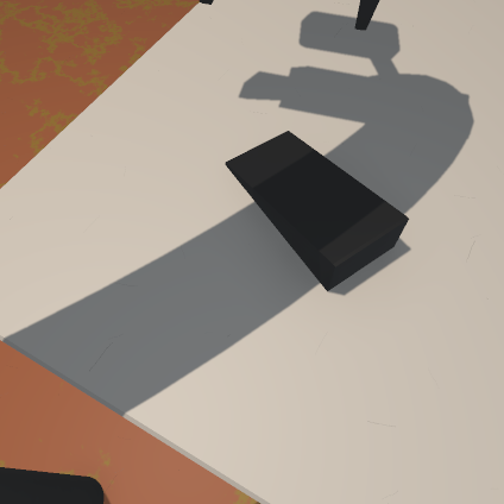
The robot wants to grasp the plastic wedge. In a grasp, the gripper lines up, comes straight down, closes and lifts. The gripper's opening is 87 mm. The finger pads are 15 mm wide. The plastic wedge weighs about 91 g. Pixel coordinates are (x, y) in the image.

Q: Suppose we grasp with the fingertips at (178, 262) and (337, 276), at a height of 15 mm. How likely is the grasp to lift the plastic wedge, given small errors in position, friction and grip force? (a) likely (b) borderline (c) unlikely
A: c
